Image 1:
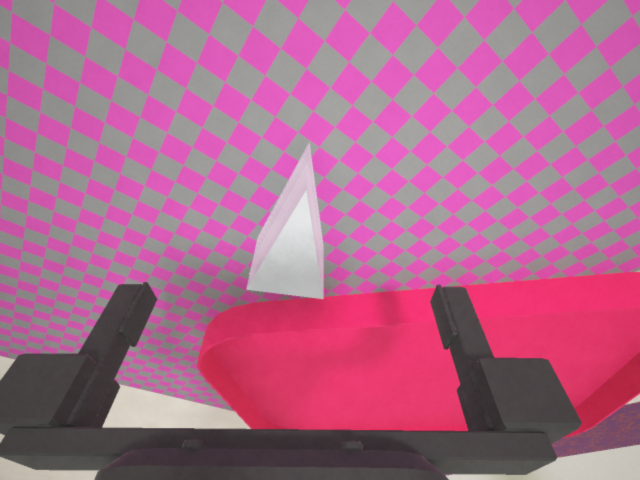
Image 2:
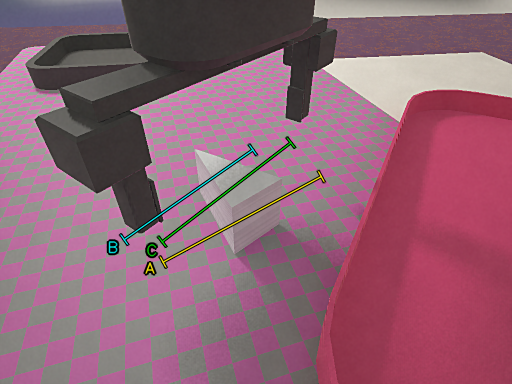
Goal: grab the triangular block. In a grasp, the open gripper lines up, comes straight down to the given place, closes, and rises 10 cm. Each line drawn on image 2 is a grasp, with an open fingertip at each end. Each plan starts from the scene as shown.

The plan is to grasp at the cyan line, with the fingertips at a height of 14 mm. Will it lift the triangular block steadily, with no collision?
Yes.

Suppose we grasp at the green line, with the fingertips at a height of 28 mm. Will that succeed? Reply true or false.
true
